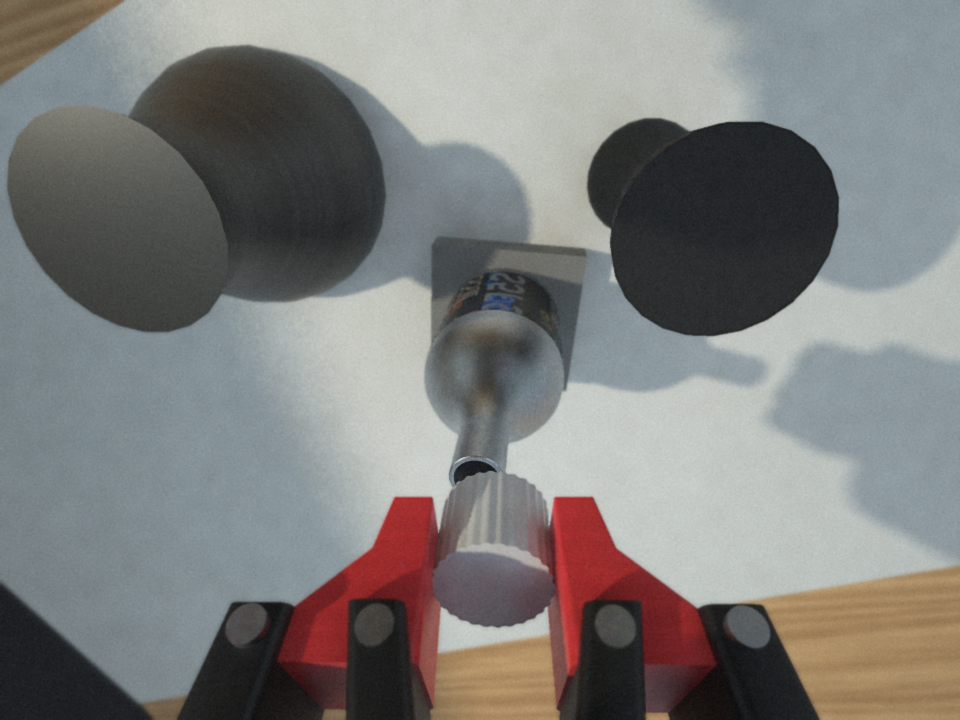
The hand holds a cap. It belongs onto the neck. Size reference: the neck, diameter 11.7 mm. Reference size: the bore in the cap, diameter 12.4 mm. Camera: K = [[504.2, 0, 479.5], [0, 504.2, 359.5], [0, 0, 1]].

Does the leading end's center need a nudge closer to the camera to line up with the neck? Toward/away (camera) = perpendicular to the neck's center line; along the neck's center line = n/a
no
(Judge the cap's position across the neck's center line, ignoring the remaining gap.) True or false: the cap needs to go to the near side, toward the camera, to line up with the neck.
False
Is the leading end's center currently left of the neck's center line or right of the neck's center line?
right
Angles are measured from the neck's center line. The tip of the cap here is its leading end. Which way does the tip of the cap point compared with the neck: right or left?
Left
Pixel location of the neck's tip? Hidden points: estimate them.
[476, 479]
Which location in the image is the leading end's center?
[495, 512]
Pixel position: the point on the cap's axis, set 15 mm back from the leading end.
[492, 587]
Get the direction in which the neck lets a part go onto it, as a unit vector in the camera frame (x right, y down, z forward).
[0.11, -0.46, 0.88]
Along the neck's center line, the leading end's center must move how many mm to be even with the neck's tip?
16 mm
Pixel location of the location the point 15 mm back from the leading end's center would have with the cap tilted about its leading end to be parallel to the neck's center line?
[487, 587]
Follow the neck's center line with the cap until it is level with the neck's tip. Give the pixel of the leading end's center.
[501, 454]
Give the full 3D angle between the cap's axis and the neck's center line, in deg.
3°
